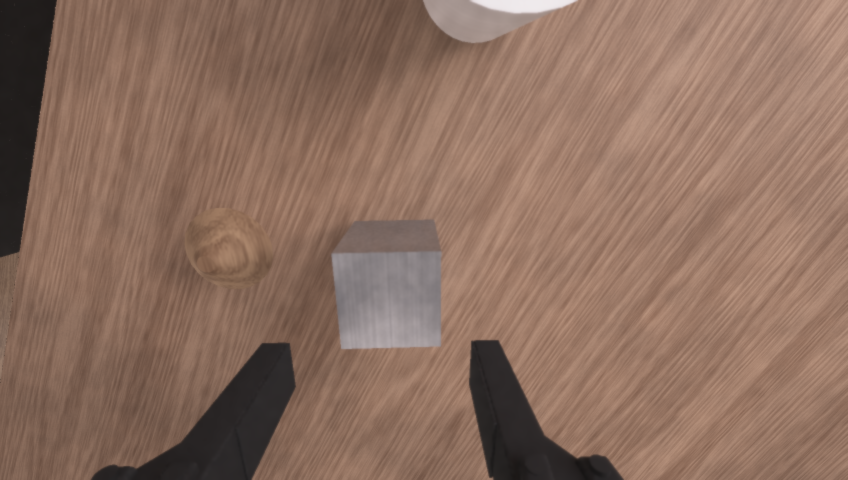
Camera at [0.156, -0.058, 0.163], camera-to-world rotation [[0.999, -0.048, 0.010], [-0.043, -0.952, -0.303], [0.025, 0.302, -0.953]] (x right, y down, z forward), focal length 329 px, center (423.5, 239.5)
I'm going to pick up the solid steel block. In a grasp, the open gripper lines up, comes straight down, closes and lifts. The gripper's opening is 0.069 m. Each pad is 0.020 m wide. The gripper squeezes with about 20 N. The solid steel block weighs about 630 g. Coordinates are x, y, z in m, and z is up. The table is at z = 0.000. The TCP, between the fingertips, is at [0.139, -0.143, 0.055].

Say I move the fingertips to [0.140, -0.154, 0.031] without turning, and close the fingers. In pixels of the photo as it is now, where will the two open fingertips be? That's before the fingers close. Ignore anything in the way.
[317, 351] and [465, 349]

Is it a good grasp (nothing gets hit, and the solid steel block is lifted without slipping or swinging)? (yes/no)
no
